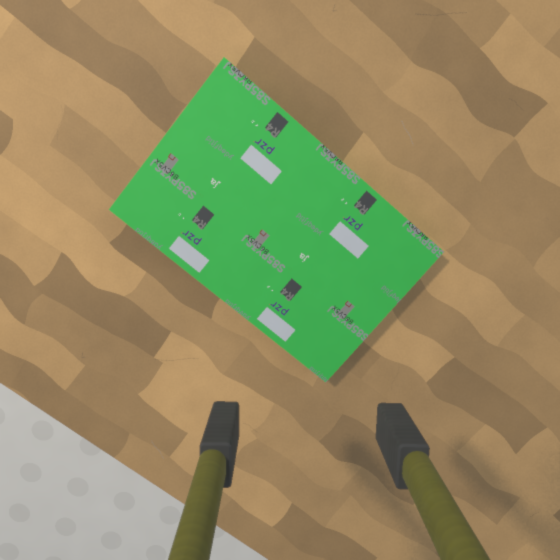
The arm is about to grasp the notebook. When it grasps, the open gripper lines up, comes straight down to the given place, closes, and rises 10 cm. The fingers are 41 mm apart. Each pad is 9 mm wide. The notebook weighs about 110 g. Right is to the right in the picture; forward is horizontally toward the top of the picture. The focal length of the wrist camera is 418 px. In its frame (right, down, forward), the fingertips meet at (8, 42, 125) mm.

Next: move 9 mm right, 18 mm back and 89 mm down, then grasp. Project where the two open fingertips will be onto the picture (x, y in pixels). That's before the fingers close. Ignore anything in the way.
(273, 363) and (352, 364)

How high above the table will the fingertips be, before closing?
7 mm

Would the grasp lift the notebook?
No
